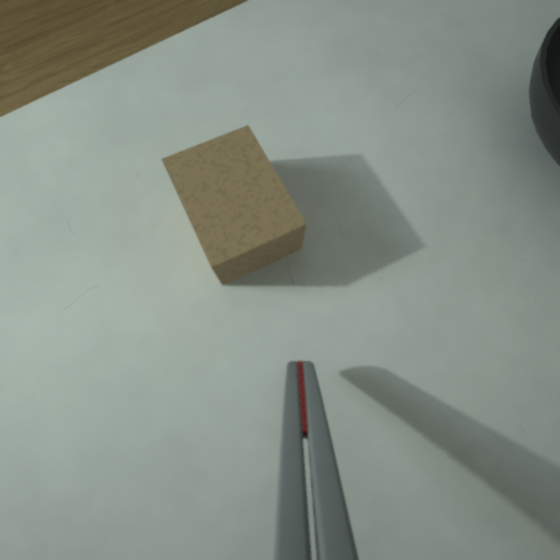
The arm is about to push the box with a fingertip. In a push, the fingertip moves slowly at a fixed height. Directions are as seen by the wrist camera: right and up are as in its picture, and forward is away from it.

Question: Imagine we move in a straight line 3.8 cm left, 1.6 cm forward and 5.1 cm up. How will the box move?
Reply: It slides, and turns clockwise by about 15° (seen from above).

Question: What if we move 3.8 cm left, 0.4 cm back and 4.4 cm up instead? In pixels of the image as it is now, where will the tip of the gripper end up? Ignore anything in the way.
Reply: (214, 267)

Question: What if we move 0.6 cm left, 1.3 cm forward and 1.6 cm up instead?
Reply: (286, 325)
